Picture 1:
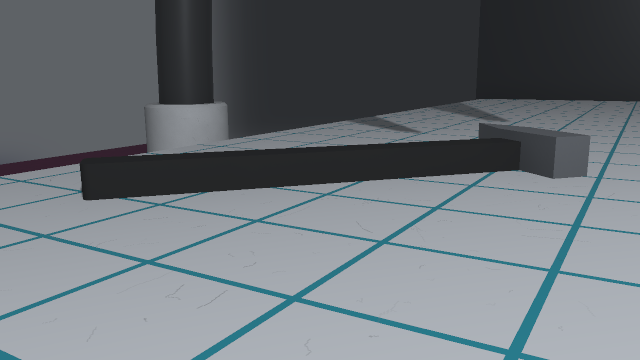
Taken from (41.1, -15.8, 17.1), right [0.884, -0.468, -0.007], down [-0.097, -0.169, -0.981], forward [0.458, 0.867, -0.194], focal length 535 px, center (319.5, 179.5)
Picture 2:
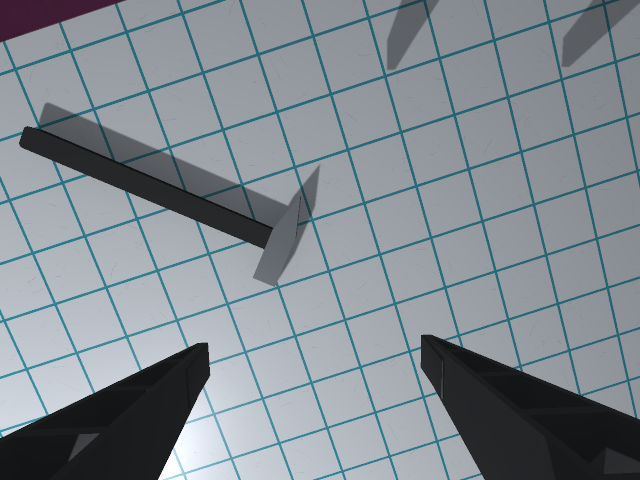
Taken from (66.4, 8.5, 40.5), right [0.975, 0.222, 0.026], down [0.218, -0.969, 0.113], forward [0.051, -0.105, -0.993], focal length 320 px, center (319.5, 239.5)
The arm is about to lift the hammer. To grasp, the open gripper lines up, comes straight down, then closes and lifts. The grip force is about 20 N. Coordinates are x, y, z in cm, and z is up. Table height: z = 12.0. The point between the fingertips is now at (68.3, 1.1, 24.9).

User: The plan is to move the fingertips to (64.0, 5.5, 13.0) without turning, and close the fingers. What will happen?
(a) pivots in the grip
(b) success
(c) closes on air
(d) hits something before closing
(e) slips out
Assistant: d

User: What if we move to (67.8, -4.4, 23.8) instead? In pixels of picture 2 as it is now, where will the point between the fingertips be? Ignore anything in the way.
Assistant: (284, 435)

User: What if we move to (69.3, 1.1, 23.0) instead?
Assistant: (332, 343)

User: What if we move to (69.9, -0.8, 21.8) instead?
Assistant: (332, 365)
